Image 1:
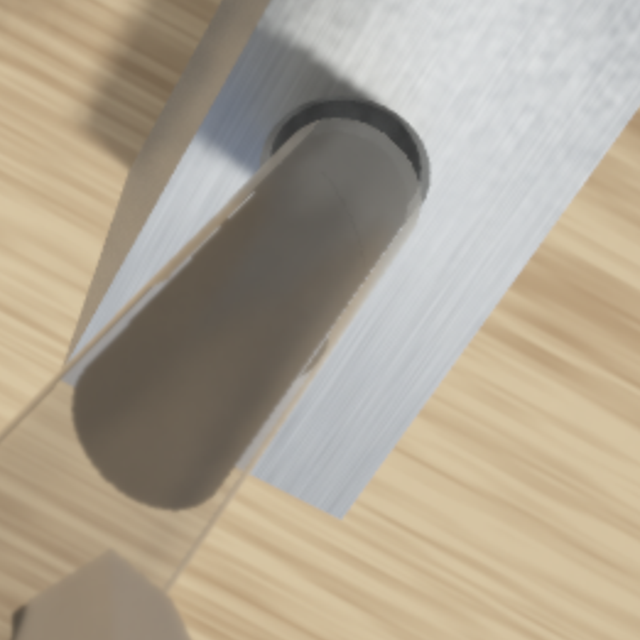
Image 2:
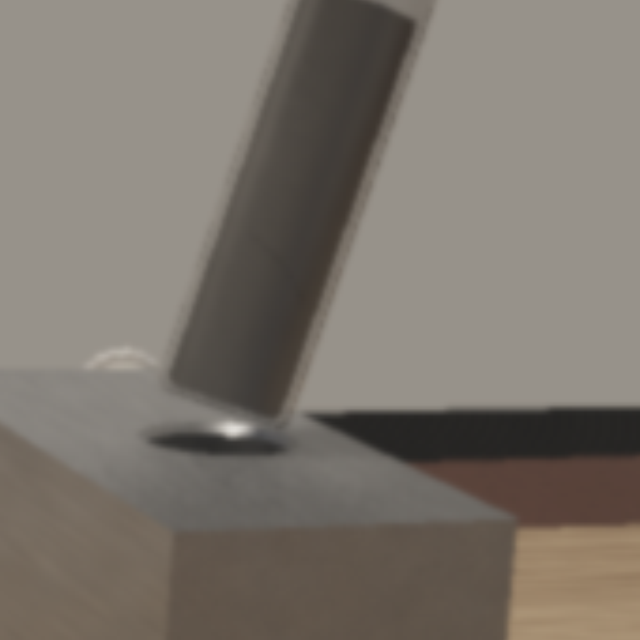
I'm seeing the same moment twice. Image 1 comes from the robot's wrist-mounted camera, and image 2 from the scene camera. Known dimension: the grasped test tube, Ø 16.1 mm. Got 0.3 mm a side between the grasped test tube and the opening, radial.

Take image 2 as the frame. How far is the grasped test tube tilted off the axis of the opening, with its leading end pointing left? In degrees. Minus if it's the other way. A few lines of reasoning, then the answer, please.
Leading end at [220, 408]
30 mm back along its center line: [306, 162]
If it were straight, that would be at [237, 148]
The difference has a component of 69.5 px right
At about 8.79 px/mm, that's 69.5 / 8.79 = 7.9 mm
Its tail end leans asin(7.9 / 30) = 15° that way, so its leading end points left
So: 15
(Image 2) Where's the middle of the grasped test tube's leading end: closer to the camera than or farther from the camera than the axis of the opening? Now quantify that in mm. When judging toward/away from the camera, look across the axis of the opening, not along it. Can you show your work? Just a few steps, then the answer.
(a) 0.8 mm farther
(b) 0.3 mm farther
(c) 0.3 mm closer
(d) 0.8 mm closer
Image 2: leading end at [220, 408], opening at [218, 438]
Image 1: leading end at [350, 185], opening at [344, 171]
Let g be the gap along the axis, d the offset away from image 2's camera, and s the offset to the right in image 2
s ≈ -0.1 mm
In image 2 it looks 3.5 mm out along the axis: 0.98 g + 0.2 d = 3.5
In image 1 it looks 0.7 mm across the axis (right is positive): -0.75 d - 0.67 s = 0.7
Solving: g = 3.7 mm, d = -0.8 mm
So: d
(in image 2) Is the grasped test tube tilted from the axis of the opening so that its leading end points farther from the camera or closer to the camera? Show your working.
If it were straight, the grasped test tube would be seen about 79° from end-on
It's seen about 89° from end-on
Its tail end leans 89 - 79 = 10° farther from the camera, so its leading end points closer to the camera
So: Closer
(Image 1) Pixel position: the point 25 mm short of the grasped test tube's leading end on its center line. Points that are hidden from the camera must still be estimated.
[264, 290]
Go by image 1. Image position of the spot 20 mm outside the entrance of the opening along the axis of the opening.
[337, 276]
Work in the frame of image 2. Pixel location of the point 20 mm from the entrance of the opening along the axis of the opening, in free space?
[230, 267]
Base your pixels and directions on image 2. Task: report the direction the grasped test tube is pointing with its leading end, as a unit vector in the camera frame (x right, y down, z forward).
[-0.33, 0.94, -0.02]
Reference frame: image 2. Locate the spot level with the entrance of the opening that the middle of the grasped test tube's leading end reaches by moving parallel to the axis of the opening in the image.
[218, 440]
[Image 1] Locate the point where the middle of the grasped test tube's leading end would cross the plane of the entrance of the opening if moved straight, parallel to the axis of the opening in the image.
[351, 167]
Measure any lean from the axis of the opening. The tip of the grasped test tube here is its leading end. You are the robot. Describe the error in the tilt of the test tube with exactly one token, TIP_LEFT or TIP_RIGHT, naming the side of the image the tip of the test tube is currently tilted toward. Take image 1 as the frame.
TIP_RIGHT
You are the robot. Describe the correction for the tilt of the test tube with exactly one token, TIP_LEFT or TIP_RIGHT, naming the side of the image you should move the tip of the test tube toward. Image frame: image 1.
TIP_LEFT
